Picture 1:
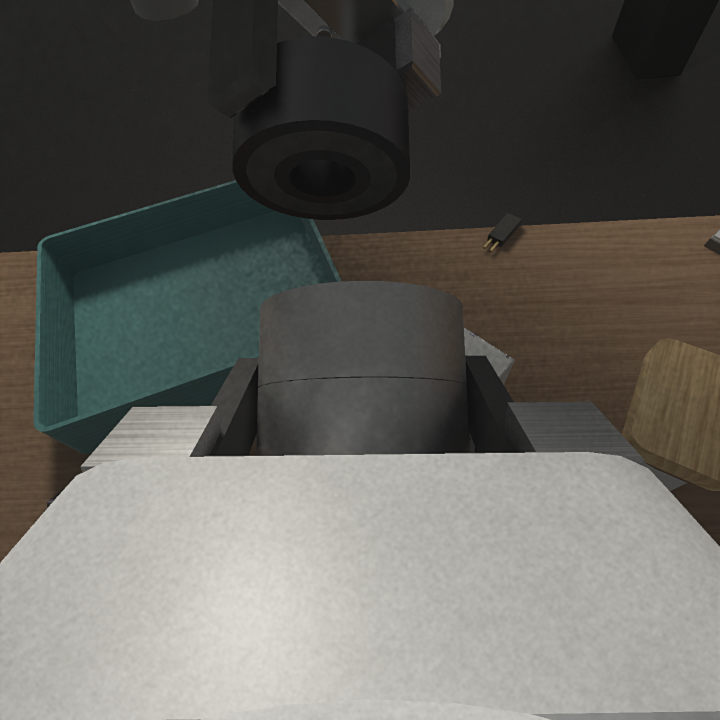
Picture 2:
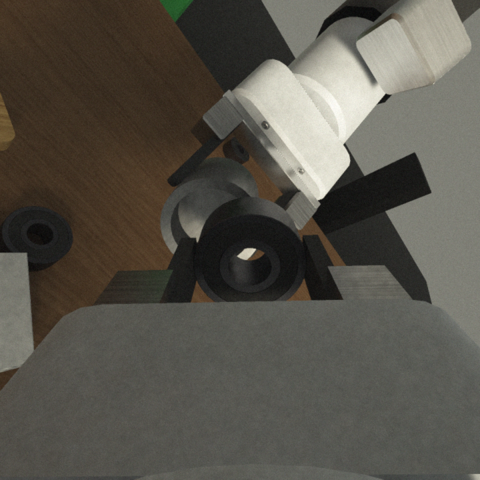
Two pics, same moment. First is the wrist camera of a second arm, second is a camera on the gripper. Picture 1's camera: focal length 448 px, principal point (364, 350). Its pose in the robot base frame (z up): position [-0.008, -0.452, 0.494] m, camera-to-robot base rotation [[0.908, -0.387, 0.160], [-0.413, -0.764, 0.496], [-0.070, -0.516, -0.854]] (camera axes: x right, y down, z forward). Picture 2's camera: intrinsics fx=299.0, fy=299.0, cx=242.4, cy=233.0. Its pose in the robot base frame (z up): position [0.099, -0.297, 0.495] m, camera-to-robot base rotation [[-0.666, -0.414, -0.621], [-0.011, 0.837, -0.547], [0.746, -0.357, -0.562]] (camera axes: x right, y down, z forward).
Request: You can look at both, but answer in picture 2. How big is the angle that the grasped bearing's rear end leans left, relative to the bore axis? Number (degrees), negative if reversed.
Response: 0

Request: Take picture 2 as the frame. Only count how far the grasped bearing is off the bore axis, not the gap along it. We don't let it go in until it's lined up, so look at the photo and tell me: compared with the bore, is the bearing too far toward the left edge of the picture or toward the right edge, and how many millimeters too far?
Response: Toward the right edge, 19 mm

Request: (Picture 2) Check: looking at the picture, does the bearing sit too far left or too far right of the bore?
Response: Too far right

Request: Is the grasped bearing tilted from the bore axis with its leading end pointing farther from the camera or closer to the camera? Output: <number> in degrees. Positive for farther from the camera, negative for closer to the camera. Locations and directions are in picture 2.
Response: 0

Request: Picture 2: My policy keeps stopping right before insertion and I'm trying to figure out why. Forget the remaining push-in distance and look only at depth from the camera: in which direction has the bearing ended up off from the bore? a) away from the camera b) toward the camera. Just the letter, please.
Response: b

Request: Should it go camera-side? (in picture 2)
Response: No.
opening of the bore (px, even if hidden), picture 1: (361, 313)
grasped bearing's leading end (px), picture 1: (322, 179)
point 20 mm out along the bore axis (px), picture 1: (360, 243)
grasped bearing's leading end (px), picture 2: (249, 244)
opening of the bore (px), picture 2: (211, 228)
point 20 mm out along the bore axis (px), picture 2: (206, 245)
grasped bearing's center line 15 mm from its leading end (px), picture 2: (249, 261)
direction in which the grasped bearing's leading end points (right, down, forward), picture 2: [0.01, -0.42, 0.91]
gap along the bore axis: 28 mm
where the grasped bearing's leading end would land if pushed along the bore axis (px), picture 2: (248, 219)
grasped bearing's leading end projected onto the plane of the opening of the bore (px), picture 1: (322, 293)

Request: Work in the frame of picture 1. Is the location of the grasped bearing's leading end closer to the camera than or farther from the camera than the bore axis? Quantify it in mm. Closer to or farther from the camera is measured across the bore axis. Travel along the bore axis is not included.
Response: closer, 18 mm

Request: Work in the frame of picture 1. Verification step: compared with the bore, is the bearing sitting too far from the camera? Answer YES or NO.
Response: NO
